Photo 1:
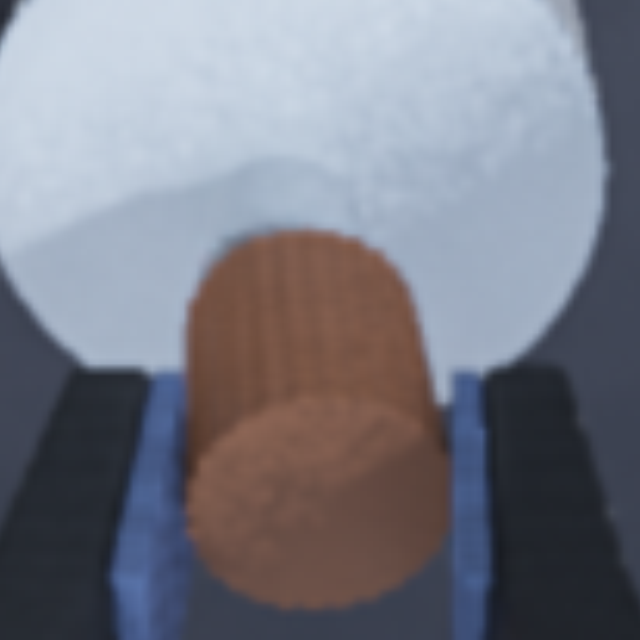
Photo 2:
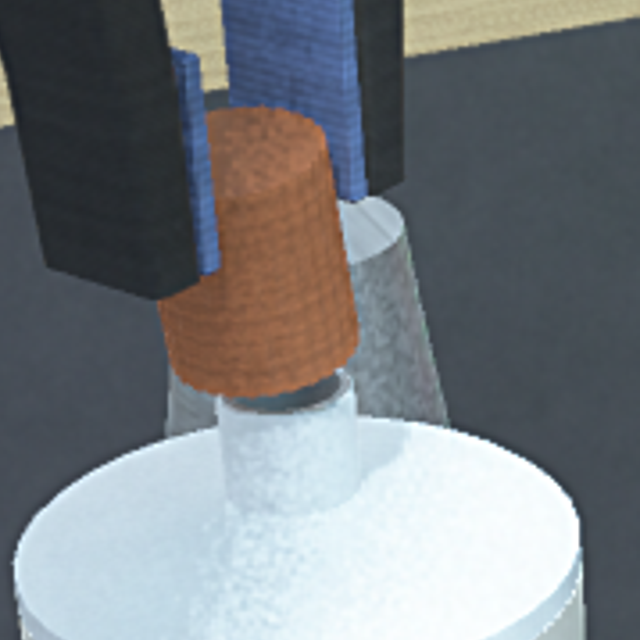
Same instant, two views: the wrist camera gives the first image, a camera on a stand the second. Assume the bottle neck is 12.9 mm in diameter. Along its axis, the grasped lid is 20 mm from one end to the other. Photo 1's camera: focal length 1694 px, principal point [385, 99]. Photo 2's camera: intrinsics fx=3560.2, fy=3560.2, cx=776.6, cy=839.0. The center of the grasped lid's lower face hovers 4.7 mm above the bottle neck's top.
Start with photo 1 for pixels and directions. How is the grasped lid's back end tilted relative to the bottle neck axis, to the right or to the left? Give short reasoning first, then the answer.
Leading end at [301, 327]
20 mm back along its center line: [322, 507]
If it were straight, that would be at [284, 508]
The difference has a component of 38.1 px to the right
At about 15.56 px/mm, that's 38.1 / 15.56 = 2.4 mm
Its back end leans asin(2.4 / 20) = 7° that way, so its leading end points to the left
=> Right

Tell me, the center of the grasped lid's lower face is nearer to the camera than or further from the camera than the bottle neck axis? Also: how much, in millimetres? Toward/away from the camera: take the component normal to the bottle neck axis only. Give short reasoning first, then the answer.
Photo 1: leading end at [301, 327], bottle neck at [277, 293]
Photo 2: leading end at [265, 347], bottle neck at [284, 385]
Let g be the gap along the axis, d the offset away from photo 1's camera, and s the offset to the right in photo 1
s ≈ 2.1 mm
In photo 1 it looks 2.3 mm out along the axis: 0.56 g + 0.83 d - 0.01 s = 2.3
In photo 2 it looks 3.6 mm out along the axis: 0.91 g + 0.33 d - 0.27 s = 3.6
Solving: g = 4.7 mm, d = -0.4 mm
=> Nearer, 0.4 mm
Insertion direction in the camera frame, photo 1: [0.01, -0.46, 0.89]
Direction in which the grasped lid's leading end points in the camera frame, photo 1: [-0.11, -0.46, 0.88]
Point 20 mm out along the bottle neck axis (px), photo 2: [265, 183]
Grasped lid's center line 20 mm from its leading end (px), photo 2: [227, 152]
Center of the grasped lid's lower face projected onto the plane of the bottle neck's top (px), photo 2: [269, 394]
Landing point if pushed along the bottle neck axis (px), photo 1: [304, 292]

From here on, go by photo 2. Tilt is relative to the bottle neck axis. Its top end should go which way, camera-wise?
Away from the camera.

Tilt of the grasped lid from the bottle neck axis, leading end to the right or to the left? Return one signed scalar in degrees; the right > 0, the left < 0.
5

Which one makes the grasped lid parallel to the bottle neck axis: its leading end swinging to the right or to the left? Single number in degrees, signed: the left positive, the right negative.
5
